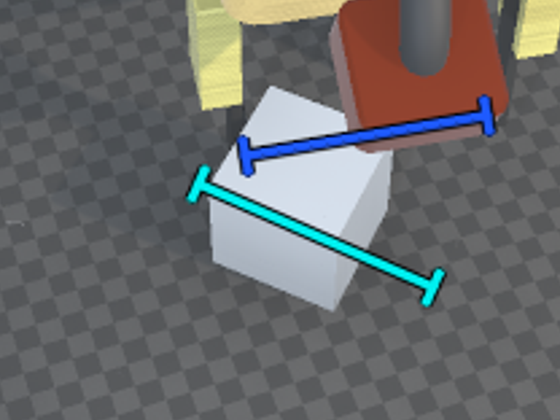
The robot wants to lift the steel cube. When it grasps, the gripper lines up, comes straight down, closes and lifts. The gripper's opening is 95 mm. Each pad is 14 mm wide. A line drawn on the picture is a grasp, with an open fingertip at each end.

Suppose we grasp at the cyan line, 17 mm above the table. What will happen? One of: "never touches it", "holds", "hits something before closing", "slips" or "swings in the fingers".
holds
